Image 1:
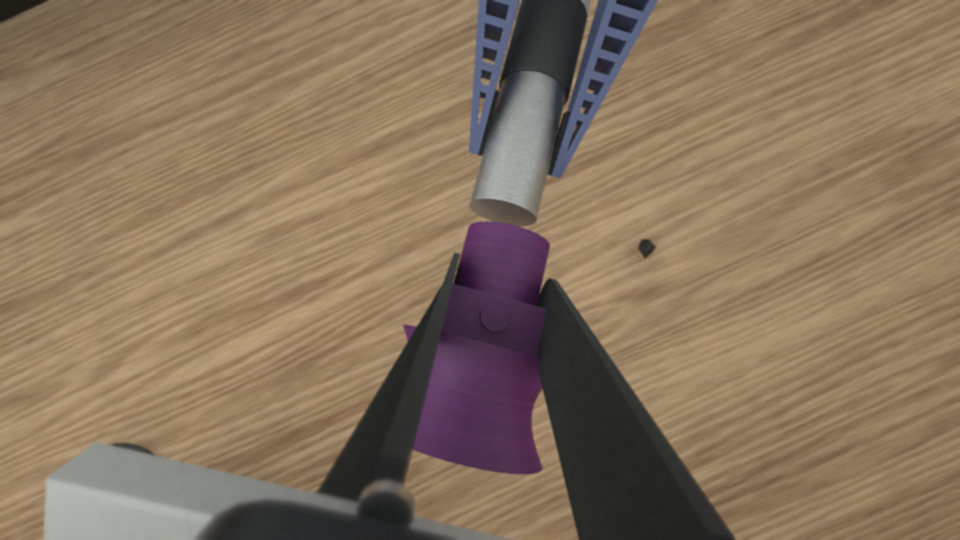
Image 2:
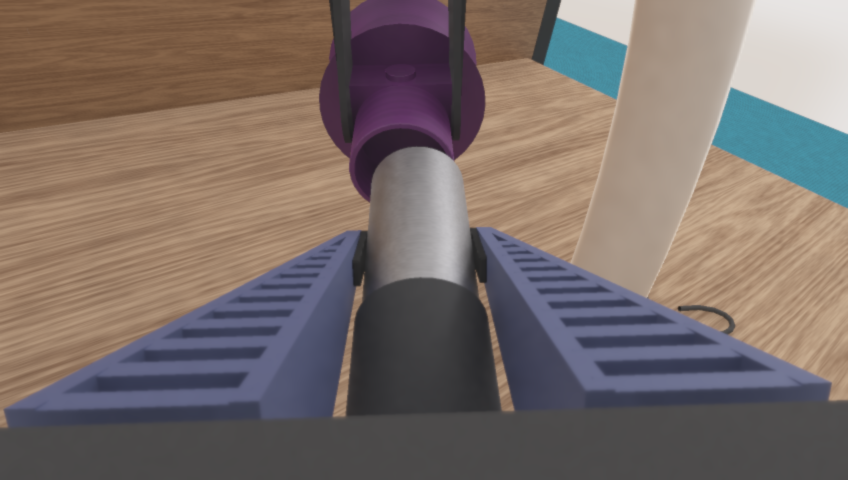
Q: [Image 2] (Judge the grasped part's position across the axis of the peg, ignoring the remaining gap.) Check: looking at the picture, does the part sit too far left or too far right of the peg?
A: Too far left

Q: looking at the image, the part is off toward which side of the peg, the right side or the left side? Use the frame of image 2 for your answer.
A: the left side

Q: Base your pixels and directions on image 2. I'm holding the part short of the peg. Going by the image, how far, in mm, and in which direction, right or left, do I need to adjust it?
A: 4.4 mm, right
